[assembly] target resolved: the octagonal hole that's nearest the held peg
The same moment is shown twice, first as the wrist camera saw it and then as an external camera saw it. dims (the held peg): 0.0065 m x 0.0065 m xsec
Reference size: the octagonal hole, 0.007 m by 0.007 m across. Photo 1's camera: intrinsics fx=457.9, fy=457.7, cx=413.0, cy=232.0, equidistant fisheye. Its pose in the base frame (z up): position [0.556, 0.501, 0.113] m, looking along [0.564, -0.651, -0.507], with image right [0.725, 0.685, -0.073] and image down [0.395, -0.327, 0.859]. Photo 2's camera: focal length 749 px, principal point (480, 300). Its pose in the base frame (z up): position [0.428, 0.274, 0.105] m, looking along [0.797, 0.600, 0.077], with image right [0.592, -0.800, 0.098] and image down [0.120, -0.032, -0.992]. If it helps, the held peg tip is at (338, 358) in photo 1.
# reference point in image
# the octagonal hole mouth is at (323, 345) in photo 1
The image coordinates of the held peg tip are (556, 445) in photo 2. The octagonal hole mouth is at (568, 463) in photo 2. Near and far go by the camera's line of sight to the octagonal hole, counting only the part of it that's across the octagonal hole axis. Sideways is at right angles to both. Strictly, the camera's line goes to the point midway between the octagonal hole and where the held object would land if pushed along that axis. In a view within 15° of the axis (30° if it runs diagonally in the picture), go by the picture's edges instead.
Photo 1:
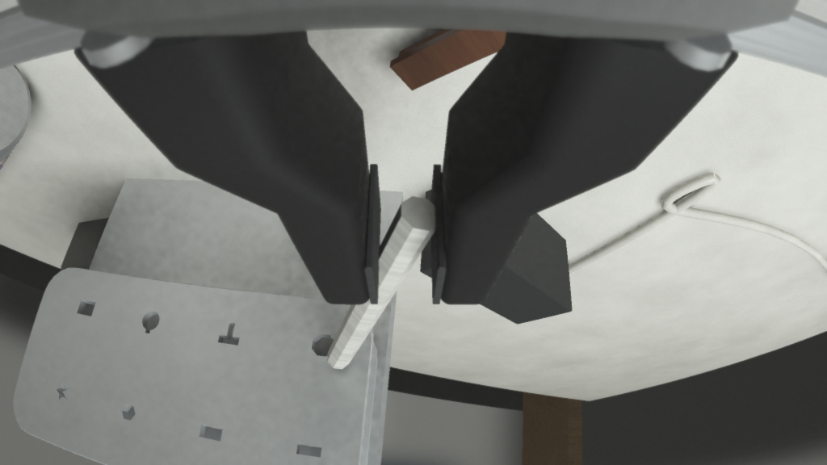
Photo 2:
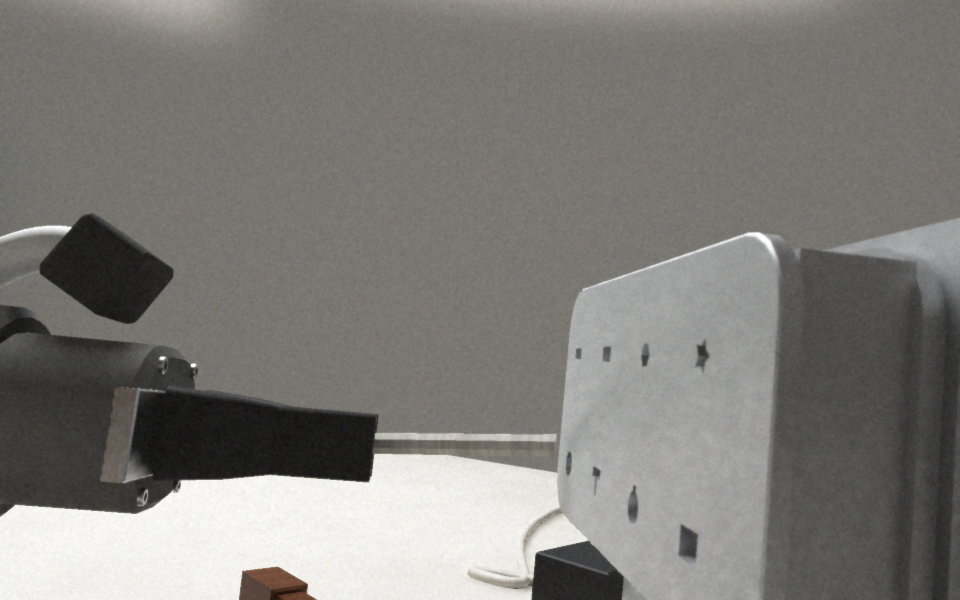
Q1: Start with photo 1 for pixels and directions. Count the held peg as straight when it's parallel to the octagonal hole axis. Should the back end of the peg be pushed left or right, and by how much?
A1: Left, 18°
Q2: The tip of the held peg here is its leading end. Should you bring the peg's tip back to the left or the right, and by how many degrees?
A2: The right, 18°
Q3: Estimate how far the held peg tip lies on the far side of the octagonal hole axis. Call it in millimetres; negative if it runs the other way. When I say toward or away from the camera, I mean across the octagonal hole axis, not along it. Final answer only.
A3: -7
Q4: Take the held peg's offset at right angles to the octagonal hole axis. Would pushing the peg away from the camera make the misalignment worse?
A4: No
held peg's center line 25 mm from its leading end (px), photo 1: (356, 326)
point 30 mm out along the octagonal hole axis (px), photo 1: (303, 310)
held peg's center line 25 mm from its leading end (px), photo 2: (475, 444)
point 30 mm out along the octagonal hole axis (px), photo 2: (467, 455)
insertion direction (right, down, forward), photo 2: [0.99, 0.11, 0.09]
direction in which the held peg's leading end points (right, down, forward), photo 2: [0.98, -0.02, -0.20]
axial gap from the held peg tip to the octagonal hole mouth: 3 mm
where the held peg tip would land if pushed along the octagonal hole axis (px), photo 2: (566, 446)
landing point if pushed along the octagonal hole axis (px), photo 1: (339, 360)
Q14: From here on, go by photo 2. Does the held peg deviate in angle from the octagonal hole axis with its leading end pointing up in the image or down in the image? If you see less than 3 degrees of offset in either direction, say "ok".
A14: up
